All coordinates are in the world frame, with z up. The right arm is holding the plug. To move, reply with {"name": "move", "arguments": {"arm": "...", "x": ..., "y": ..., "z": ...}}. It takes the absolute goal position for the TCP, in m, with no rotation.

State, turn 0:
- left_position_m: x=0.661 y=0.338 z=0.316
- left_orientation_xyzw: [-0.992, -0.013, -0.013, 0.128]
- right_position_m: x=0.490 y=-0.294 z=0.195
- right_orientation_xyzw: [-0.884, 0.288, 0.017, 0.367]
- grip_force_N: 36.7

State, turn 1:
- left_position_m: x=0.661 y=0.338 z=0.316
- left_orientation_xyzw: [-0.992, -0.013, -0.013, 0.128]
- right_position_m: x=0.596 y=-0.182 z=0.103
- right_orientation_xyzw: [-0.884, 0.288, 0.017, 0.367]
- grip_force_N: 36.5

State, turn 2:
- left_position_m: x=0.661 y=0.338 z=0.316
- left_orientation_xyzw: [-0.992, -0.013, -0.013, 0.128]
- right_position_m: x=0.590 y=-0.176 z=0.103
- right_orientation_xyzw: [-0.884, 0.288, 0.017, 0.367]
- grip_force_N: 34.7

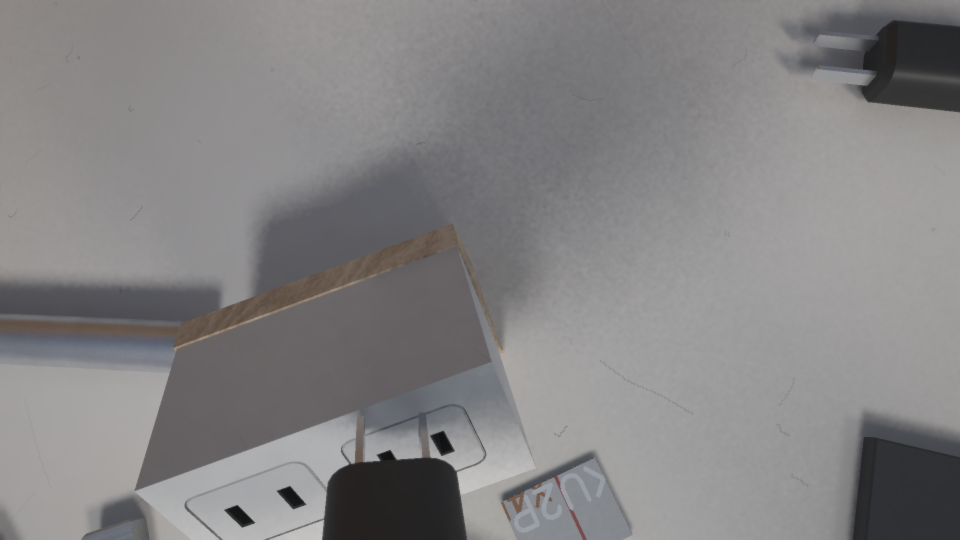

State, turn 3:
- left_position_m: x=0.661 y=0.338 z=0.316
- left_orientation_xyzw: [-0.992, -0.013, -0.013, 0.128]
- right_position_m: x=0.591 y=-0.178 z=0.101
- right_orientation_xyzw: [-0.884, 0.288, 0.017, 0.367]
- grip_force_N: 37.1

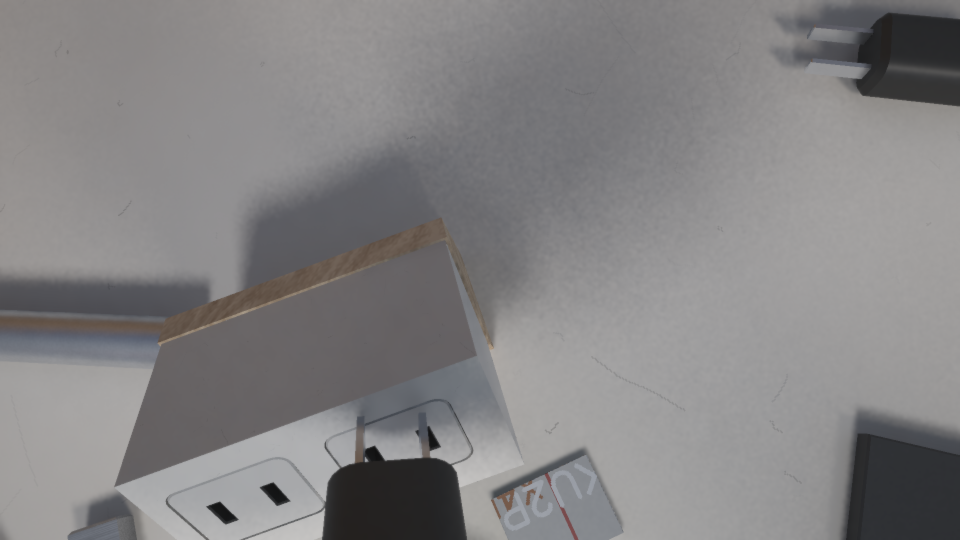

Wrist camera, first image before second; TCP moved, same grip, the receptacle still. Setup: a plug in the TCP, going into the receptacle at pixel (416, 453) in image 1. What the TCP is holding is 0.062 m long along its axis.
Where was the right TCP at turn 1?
x=0.596 y=-0.182 z=0.103
